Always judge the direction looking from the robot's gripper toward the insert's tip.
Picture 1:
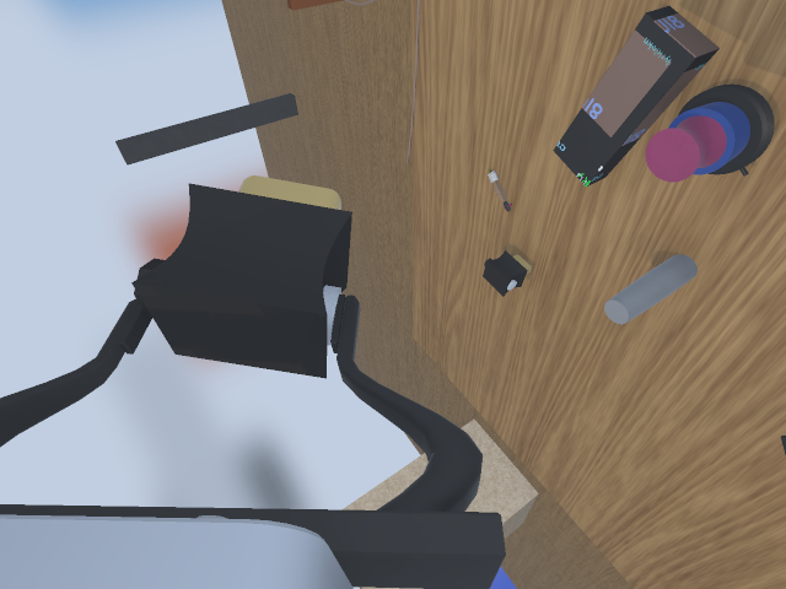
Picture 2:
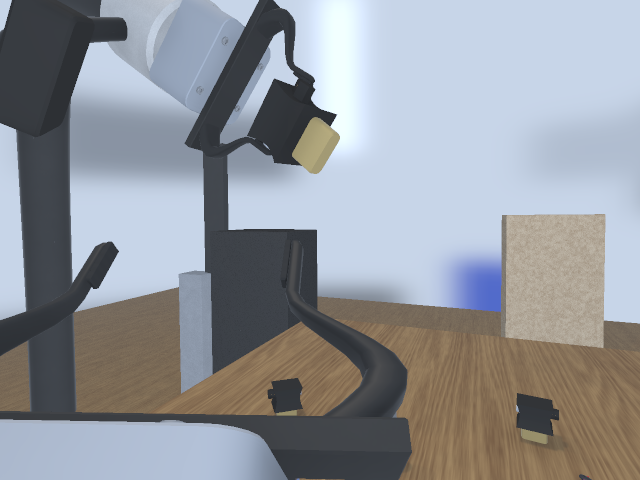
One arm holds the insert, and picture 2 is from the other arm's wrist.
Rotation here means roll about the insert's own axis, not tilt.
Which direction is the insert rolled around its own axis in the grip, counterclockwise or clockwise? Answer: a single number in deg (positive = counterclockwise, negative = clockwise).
-11

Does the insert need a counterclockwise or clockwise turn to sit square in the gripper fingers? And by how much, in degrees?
counterclockwise, 11 deg
